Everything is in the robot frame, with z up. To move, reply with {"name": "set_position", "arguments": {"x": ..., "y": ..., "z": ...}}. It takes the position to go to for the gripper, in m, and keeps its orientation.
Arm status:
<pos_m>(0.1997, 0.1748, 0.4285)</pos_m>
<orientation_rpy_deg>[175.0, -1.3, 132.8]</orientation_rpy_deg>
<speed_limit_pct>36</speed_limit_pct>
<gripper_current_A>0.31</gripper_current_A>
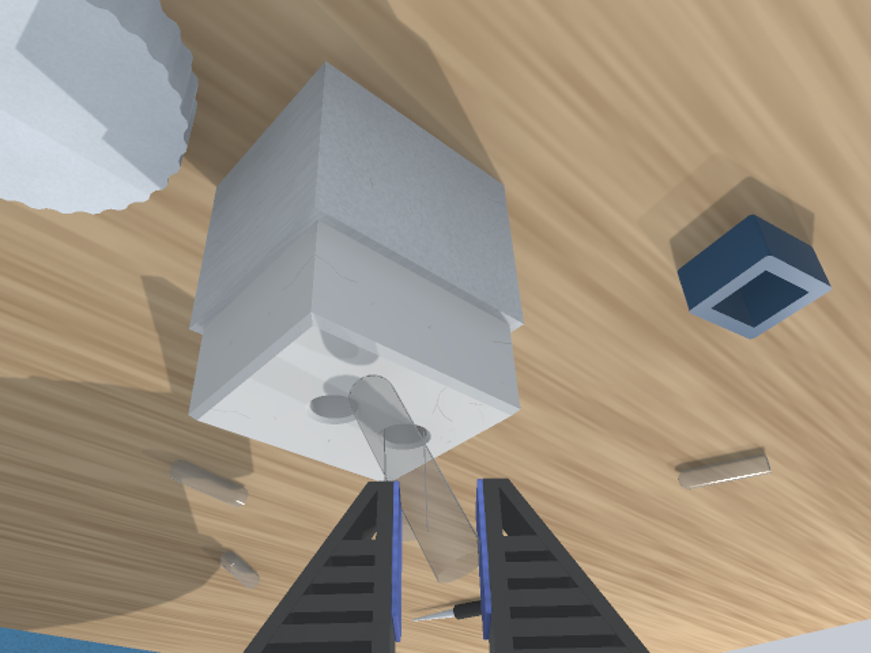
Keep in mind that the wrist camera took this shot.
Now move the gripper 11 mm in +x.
{"name": "set_position", "arguments": {"x": 0.2107, "y": 0.1748, "z": 0.4285}}
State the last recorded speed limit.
36%
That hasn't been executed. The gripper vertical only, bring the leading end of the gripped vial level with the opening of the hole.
{"name": "set_position", "arguments": {"x": 0.1997, "y": 0.1748, "z": 0.4256}}
